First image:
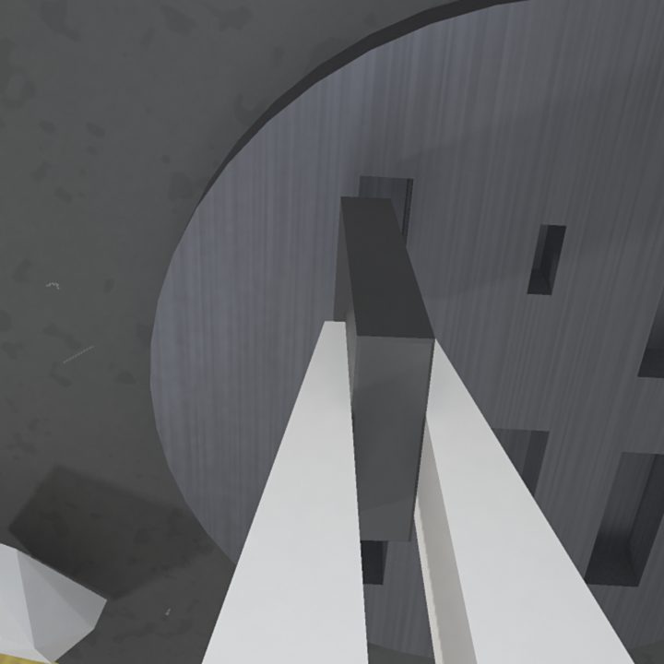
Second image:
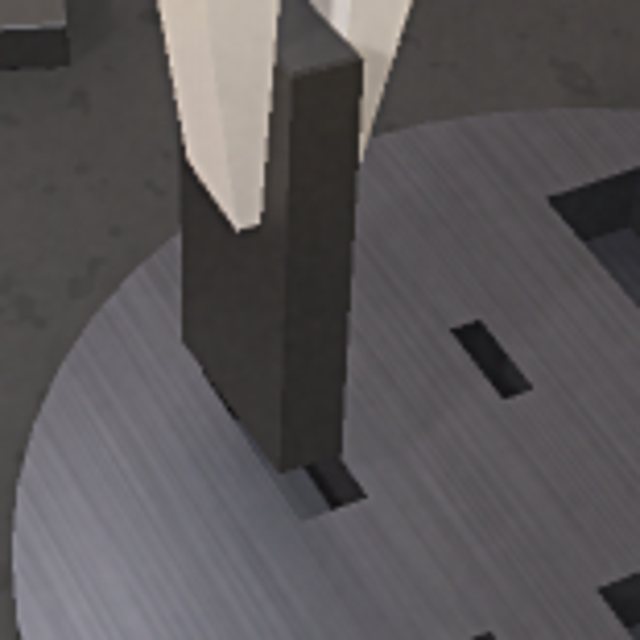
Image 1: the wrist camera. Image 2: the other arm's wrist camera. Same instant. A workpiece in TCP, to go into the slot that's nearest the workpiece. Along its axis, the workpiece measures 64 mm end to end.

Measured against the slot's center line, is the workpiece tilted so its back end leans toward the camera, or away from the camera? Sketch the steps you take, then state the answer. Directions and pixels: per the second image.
If it were straight, the workpiece would be seen about 44° from end-on
It's seen about 49° from end-on
Its back end leans 49 - 44 = 5° away from the camera, so its tip points toward the camera
So: away

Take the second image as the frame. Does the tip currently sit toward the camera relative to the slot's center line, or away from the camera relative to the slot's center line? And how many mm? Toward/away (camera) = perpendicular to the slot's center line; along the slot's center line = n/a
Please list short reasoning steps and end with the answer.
The second image: tip at (259, 398), slot at (282, 433)
The first image: tip at (359, 272), slot at (380, 250)
Let g be the gap along the axis, d the offset away from the second image's camera, and s the offset to the right in the second image
s ≈ -3.5 mm
In the second image it looks 4.7 mm out along the axis: 0.68 g + 0.73 d + 0.01 s = 4.7
In the first image it looks 4.1 mm out along the axis: 0.42 g - 0.73 d + 0.54 s = 4.1
Solving: g = 9.8 mm, d = -2.6 mm
So: toward, 2.6 mm

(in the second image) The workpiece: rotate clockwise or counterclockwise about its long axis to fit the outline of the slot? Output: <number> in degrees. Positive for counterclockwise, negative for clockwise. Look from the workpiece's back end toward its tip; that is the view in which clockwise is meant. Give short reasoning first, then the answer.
Across its tip, its midline runs from (232, 407) to (286, 390)
Matched to the slot, that would run from (232, 407) to (286, 390)
So it's rolled about 0°
So: 0

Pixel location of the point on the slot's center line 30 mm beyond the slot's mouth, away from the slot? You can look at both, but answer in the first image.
(384, 319)

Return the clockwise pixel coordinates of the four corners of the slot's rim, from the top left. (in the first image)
(359, 175), (413, 178), (398, 319), (349, 316)

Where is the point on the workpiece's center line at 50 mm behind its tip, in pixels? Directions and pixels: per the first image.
(378, 395)

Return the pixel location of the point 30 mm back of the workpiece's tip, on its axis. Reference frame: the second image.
(263, 227)

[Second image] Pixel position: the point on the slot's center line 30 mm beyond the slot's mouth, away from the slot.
(288, 283)

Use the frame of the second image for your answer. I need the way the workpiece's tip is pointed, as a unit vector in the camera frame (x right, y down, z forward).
[-0.02, 0.71, 0.71]

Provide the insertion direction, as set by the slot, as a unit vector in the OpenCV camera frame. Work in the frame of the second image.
[-0.03, 0.63, 0.77]

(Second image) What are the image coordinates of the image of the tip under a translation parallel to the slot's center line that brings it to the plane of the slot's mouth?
(258, 445)

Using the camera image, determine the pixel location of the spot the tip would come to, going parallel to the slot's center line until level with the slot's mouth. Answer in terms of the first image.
(359, 252)

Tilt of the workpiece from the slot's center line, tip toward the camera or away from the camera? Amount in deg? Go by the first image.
away, 5°
